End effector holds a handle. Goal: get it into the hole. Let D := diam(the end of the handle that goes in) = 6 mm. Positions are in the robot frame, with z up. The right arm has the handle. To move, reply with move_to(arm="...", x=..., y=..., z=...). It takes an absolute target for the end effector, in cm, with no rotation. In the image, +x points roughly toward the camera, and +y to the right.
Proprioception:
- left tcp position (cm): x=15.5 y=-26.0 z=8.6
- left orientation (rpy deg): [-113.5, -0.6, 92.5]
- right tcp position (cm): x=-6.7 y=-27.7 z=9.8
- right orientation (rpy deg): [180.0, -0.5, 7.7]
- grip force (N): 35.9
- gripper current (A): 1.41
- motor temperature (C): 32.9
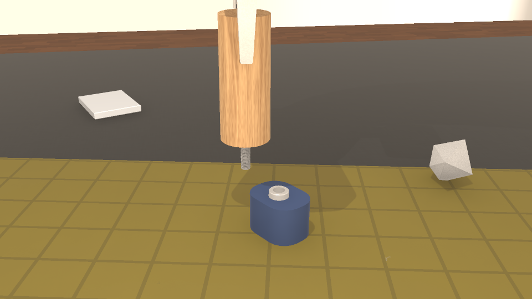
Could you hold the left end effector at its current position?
move_to(arm="left", x=15.5, y=-26.0, z=8.6)
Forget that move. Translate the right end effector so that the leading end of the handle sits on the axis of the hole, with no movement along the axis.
move_to(arm="right", x=-4.0, y=-25.6, z=9.8)
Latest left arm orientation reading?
[-113.5, -0.6, 92.5]
